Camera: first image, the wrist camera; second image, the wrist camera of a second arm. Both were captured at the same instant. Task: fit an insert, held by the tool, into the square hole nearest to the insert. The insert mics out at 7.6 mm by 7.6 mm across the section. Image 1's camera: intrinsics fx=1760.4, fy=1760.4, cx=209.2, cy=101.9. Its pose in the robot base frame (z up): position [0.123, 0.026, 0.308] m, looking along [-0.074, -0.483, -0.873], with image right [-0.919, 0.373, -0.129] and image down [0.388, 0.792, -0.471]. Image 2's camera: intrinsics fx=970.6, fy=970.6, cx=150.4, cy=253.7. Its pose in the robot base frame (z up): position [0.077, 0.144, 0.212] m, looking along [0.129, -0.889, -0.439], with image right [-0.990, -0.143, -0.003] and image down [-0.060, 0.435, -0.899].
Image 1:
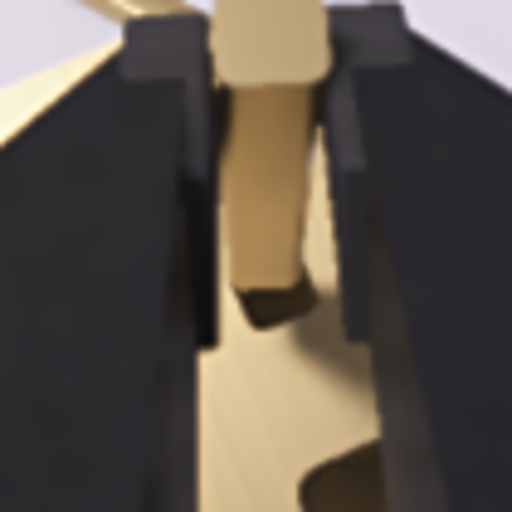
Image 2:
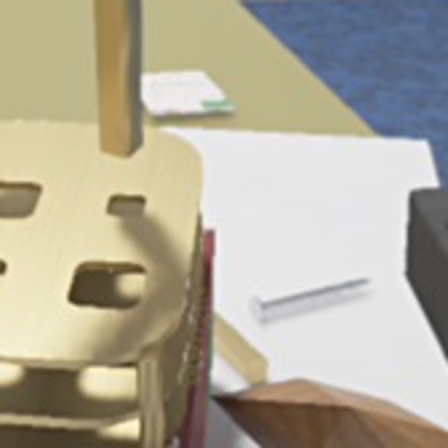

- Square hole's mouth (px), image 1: [273, 286]
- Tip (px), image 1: [263, 251]
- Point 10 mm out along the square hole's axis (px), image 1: [272, 268]
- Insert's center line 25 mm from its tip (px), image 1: [265, 188]
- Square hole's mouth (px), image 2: [126, 205]
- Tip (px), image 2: [121, 147]
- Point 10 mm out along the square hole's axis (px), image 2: [123, 167]
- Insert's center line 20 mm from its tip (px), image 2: [119, 60]
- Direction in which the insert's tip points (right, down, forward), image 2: [0.00, 0.79, 0.62]
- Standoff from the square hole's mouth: 14 mm
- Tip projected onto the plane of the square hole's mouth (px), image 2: [124, 202]
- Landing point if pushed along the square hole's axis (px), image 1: [264, 278]
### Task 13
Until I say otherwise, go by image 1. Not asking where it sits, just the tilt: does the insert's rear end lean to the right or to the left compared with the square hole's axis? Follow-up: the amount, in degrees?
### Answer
1° right
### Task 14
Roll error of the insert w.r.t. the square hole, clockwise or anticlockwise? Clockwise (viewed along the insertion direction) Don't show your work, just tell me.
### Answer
Clockwise
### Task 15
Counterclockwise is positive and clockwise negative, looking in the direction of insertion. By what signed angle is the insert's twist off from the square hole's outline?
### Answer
-21°
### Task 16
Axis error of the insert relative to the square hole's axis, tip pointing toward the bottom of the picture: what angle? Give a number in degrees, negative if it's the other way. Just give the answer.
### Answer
1
